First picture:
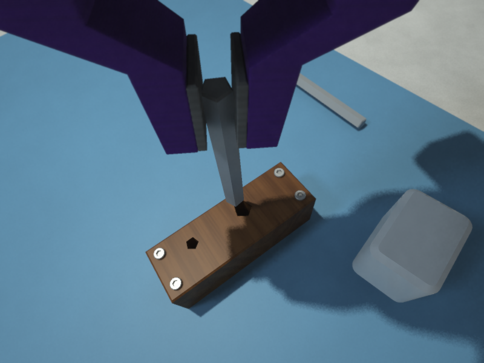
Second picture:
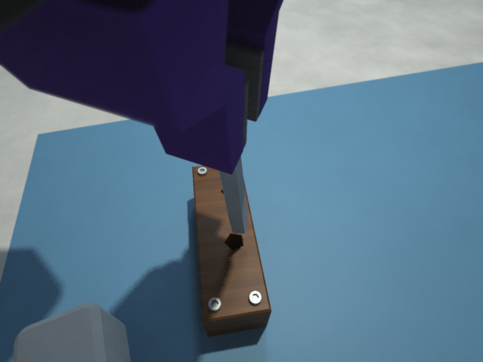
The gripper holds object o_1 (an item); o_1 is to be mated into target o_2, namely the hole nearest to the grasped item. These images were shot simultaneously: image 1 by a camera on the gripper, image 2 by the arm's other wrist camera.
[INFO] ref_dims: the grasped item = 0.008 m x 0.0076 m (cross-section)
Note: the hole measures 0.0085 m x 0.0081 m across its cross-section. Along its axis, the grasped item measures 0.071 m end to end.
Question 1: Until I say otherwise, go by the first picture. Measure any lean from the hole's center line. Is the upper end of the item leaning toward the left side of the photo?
No
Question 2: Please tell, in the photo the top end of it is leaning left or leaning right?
right
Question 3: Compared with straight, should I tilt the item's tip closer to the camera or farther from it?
Closer to the camera.
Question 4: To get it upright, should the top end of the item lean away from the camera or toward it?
away
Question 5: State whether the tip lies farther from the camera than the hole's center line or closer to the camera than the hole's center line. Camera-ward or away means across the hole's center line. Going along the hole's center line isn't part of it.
farther
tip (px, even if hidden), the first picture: (234, 198)
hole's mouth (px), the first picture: (243, 208)
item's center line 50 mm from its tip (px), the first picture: (224, 136)
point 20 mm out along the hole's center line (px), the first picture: (238, 190)
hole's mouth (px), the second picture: (234, 241)
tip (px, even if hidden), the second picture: (239, 226)
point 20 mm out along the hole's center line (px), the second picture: (233, 218)
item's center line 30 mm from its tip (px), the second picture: (232, 185)
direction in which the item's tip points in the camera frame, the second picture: [0.08, 0.61, 0.79]
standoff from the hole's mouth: 10 mm
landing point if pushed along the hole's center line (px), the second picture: (239, 237)
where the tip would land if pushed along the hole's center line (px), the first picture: (237, 207)
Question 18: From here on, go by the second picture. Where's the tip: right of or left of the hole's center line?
right
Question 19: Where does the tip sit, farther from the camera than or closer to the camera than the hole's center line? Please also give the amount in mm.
farther, 2 mm
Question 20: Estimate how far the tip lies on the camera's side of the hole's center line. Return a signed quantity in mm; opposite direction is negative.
-2
